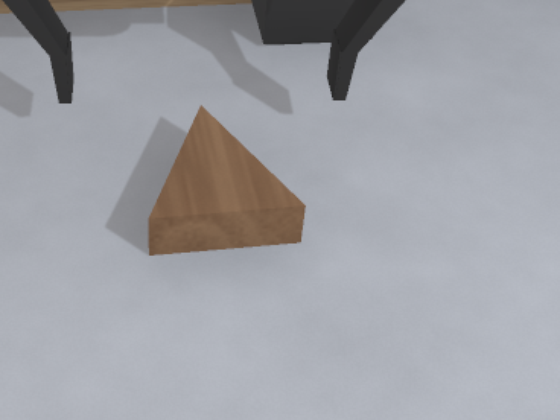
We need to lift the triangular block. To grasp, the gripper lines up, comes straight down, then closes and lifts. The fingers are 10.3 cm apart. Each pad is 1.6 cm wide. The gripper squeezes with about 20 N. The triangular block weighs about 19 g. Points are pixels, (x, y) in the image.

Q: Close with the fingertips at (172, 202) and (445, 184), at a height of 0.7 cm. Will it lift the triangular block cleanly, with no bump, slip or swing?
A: No.
